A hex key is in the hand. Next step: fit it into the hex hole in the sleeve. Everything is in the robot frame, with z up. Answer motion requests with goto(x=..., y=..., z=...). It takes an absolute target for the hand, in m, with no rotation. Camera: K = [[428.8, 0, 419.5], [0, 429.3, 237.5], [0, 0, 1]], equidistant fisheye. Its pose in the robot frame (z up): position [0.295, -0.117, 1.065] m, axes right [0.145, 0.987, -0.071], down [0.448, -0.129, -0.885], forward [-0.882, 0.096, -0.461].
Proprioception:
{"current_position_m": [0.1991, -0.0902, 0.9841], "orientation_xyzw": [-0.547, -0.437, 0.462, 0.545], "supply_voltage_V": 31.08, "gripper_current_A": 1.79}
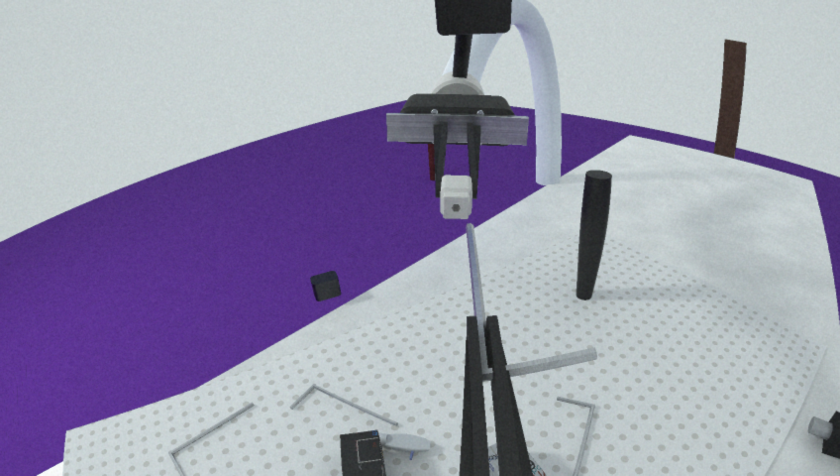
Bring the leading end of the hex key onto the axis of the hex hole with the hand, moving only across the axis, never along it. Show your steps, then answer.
Now at [0.1991, -0.0902, 0.9841]
Move by [-0.0012, -0.0056, 0.0036]
x: 0.1991 - 0.0012 = 0.1979
y: -0.0902 - 0.0056 = -0.0958
z: 0.9841 + 0.0036 = 0.9877
Answer: goto(x=0.1979, y=-0.0958, z=0.9877)
